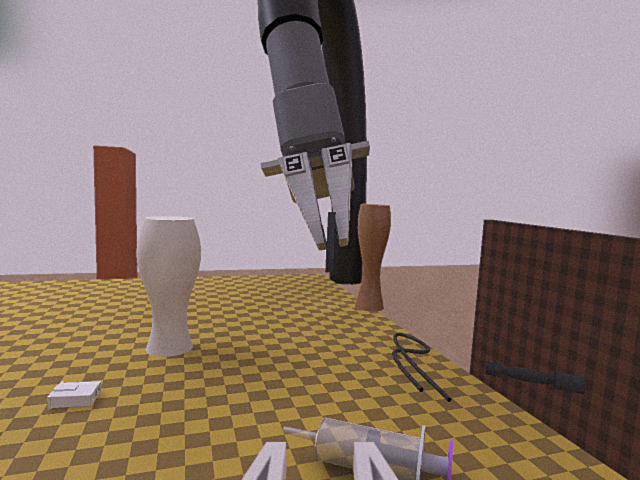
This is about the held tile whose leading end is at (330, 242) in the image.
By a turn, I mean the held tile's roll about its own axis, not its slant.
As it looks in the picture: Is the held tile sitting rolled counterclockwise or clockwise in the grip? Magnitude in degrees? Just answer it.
14 deg clockwise
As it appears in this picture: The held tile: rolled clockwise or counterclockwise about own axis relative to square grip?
clockwise
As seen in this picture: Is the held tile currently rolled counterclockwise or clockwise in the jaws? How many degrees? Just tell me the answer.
14 deg clockwise
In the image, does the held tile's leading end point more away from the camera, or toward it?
toward
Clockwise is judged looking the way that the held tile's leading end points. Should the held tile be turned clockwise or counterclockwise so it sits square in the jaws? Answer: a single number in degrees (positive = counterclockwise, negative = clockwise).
-14
